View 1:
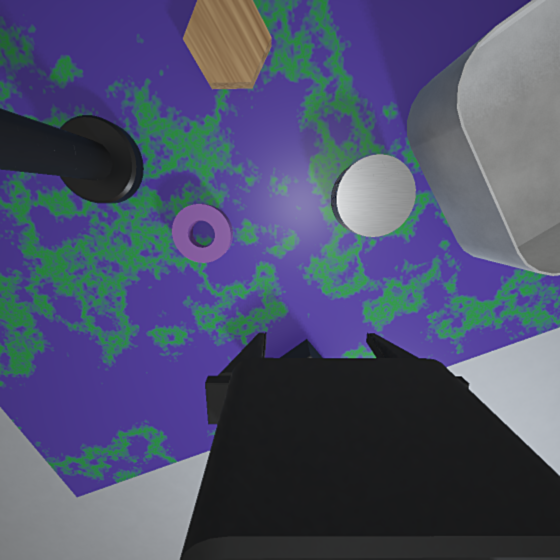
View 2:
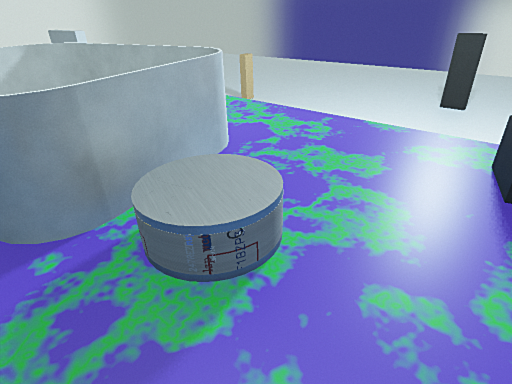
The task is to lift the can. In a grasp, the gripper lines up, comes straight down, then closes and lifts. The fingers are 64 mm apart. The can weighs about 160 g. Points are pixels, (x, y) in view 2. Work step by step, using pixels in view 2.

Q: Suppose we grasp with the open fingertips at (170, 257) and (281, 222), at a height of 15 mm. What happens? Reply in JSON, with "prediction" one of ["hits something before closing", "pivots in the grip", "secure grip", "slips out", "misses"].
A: Way in: a finger hits the can at (279, 189).
Answer: {"prediction": "hits something before closing"}
